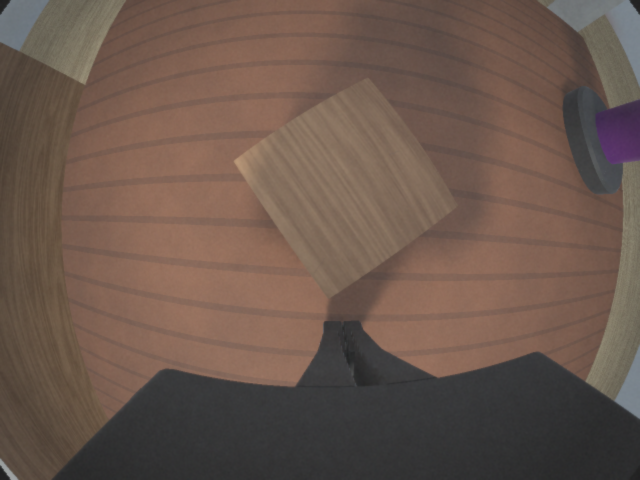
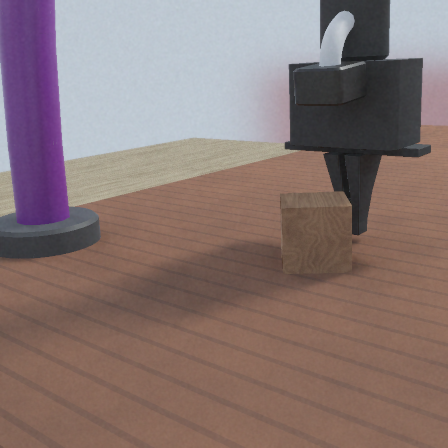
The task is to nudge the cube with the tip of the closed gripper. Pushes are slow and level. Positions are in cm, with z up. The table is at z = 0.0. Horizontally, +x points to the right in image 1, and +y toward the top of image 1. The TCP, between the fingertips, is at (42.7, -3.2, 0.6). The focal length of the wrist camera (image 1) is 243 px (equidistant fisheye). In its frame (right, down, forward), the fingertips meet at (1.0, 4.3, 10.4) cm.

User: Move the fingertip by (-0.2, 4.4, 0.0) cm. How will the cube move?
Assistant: It slides, and turns clockwise by about 15° (seen from above).

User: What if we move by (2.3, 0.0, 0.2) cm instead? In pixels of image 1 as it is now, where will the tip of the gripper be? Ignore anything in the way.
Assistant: (391, 334)

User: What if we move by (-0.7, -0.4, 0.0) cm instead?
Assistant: (326, 342)

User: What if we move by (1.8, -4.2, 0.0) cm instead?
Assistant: (373, 399)

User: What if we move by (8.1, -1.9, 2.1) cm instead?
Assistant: (503, 368)

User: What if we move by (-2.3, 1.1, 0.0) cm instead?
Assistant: (288, 312)

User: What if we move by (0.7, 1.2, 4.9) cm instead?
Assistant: (384, 376)

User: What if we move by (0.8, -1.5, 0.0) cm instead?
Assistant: (356, 362)
